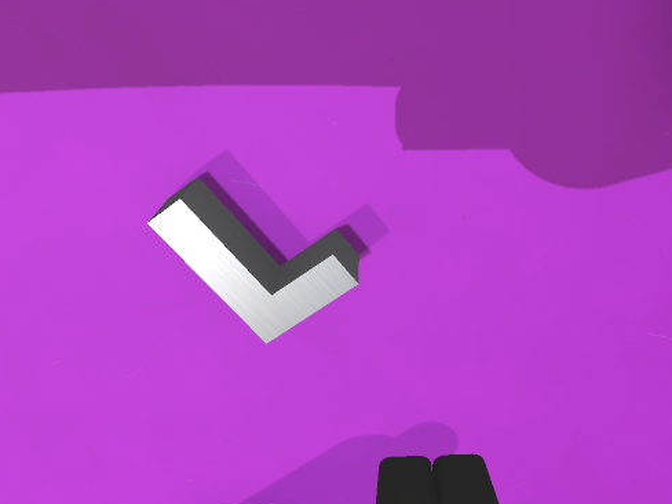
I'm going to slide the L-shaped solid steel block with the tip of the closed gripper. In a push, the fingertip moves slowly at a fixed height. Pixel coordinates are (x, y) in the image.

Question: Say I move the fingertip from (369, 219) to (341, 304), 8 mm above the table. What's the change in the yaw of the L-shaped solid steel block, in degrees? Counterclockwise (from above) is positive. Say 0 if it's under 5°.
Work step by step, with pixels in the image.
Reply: In the image, it goes mostly down.
The center of mass is at (259, 265). Projected to the push's height, it's at (260, 260).
The push's line passes right of the center of mass.
Pushing down, right of the center of mass, turns it clockwise.
Answer: -44
